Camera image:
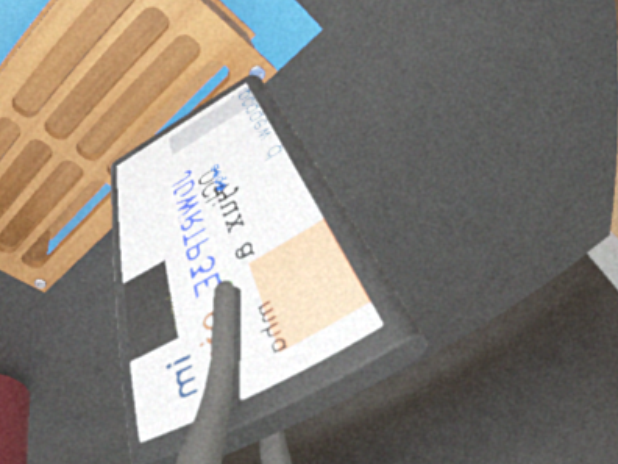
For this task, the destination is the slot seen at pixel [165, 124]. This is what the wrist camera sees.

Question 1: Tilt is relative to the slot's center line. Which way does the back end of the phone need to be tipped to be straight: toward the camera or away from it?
The back end needs to be tipped away from the camera.

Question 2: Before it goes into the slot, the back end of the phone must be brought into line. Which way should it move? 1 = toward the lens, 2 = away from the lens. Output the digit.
2

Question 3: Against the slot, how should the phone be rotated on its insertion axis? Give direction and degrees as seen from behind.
Anticlockwise 14.1°

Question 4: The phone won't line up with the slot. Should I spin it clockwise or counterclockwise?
Spin it 14.1° counterclockwise.

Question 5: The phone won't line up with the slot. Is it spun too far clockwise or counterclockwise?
It's spun 14.1° too far clockwise.

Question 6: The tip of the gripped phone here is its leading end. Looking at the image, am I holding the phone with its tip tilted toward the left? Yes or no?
Yes

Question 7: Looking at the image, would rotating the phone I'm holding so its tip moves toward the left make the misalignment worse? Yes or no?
Yes

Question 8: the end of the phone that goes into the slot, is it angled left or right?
left

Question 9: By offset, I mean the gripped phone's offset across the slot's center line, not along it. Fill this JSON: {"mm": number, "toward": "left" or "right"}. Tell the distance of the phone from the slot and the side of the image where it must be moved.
{"mm": 7, "toward": "left"}

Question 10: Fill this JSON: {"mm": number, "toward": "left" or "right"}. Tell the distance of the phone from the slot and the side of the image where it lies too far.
{"mm": 7, "toward": "right"}

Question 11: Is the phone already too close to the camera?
Yes

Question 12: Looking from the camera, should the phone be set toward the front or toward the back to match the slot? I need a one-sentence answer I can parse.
It should be set toward the back.
